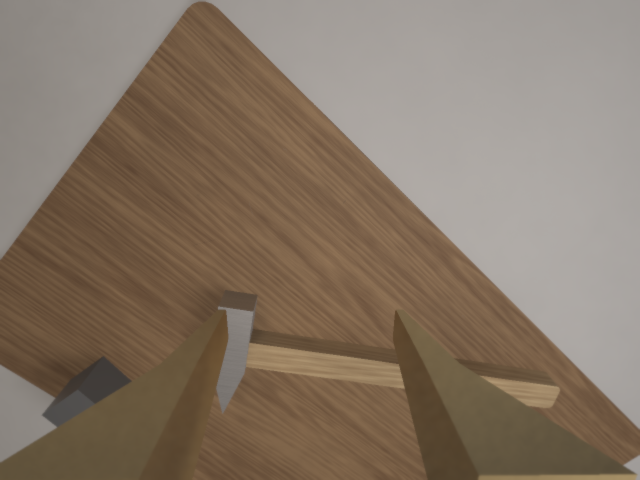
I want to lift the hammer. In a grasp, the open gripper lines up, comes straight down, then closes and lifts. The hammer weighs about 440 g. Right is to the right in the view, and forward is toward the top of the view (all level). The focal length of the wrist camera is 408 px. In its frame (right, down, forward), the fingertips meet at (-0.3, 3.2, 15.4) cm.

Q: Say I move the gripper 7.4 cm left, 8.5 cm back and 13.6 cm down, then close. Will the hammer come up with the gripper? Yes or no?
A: Yes

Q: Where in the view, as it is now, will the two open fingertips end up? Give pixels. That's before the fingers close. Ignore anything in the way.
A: (174, 322) and (257, 322)

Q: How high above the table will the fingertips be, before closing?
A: 1.1 cm
